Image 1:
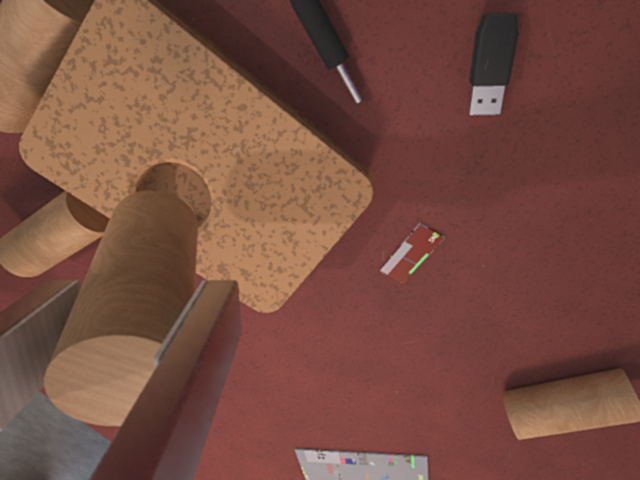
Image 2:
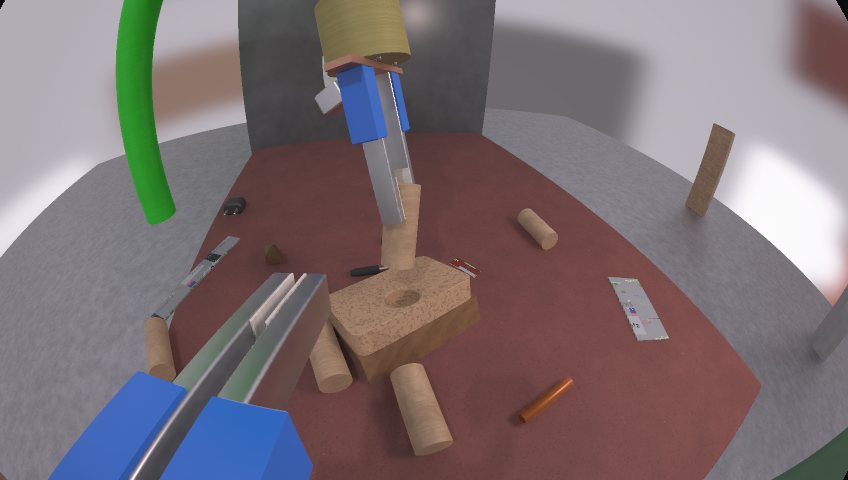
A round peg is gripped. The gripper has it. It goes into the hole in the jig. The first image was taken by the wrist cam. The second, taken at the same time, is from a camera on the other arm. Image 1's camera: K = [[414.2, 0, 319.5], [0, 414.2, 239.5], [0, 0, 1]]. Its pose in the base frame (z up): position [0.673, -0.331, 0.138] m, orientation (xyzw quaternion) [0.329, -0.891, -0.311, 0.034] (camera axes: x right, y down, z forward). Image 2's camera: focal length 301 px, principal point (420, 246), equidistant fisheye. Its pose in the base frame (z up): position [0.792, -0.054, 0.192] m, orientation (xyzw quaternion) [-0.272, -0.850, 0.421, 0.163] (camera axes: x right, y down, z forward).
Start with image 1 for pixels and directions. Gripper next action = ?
Tilt the round peg's tail end 10 degrees to the left and 10 degrees toward the top of the picture, pivoting on its tip. Move the round peg 3.0 mm to the left. Then slide it straight in.
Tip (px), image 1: (155, 227)
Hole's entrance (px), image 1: (172, 200)
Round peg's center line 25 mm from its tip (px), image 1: (146, 268)
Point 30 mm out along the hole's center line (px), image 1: (148, 224)
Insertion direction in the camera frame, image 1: [-0.05, -0.37, 0.93]
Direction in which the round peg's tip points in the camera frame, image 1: [-0.22, -0.52, 0.82]
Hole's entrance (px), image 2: (401, 296)
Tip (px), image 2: (397, 263)
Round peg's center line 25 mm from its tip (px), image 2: (399, 235)
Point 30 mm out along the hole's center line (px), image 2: (396, 267)
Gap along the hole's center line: 31.6 mm
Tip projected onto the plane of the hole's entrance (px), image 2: (403, 294)
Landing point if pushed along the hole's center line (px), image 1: (179, 201)
